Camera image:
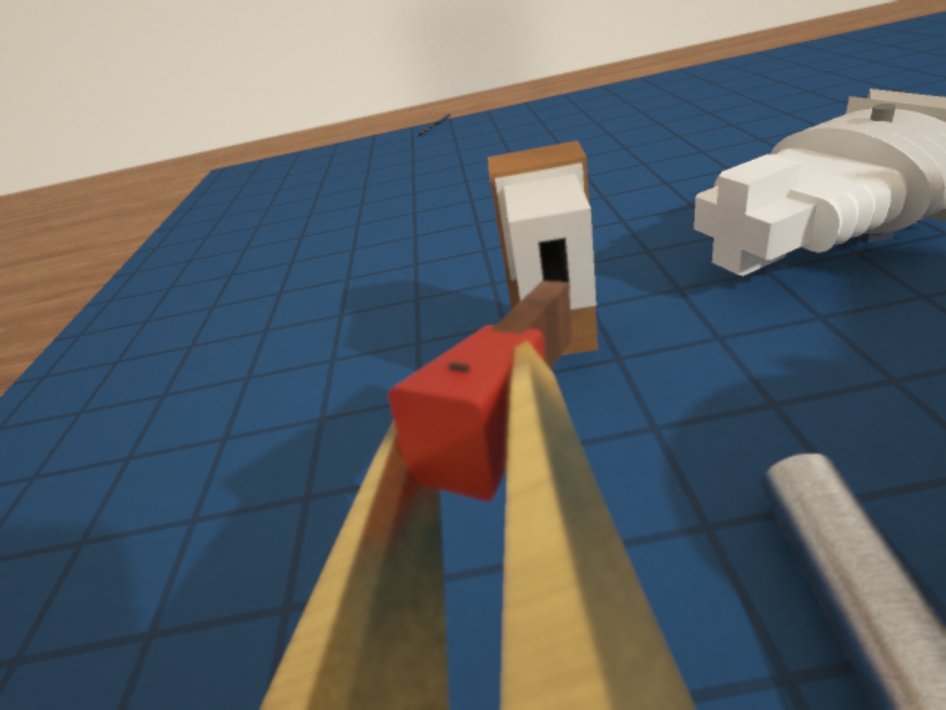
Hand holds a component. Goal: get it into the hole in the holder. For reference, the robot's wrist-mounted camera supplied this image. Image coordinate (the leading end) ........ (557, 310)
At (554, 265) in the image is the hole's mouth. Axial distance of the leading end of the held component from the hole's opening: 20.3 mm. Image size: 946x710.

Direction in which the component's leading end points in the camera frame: [0.46, -0.46, 0.76]
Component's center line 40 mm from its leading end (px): (469, 412)
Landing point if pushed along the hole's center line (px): (547, 265)
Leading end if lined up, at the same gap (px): (566, 310)
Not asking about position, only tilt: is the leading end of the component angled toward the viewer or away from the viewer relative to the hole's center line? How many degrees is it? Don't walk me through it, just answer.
Away, 13.6°
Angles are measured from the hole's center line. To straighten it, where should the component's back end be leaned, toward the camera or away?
It should be leaned away from the camera.
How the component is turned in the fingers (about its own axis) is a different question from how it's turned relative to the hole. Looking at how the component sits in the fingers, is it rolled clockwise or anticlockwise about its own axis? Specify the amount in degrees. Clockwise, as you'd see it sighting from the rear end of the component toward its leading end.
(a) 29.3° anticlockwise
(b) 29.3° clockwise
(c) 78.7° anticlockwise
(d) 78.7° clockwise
b
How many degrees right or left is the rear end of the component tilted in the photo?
24.7° left.
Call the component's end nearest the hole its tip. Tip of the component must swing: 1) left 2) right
1
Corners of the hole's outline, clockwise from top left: (538, 241), (565, 237), (570, 288), (544, 292)
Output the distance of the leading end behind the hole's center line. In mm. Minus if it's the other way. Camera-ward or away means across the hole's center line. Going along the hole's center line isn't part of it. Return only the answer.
-0.6
